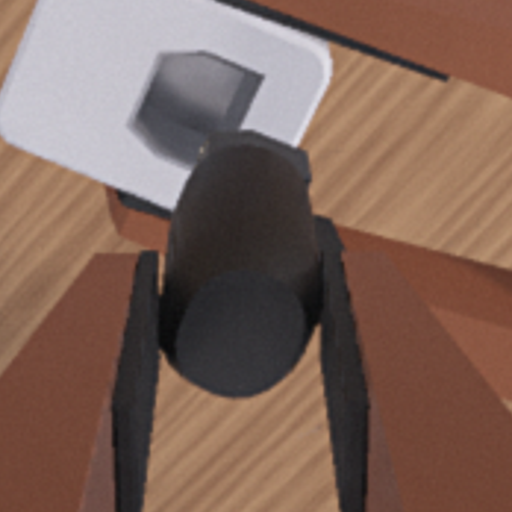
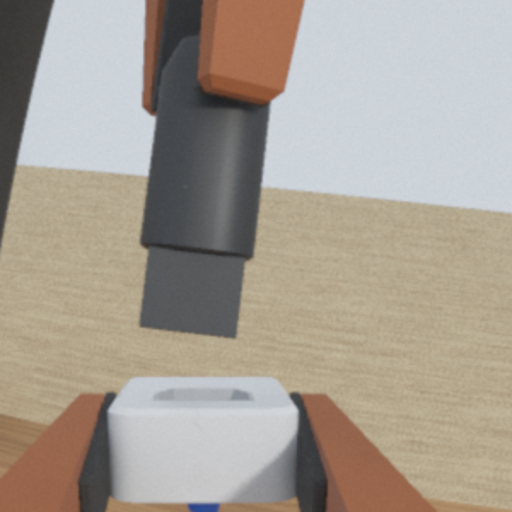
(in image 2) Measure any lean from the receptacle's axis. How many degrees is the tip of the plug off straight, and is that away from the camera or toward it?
3°, toward the camera
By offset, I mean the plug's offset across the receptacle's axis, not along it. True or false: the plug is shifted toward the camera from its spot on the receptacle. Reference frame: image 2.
True
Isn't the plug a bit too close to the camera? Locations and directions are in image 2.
Yes
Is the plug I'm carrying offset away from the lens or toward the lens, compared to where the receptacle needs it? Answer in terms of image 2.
It's offset toward the lens.
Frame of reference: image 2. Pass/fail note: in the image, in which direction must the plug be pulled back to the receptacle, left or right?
Right
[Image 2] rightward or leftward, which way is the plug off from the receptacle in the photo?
leftward
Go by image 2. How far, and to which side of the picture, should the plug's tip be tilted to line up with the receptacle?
7° to the right
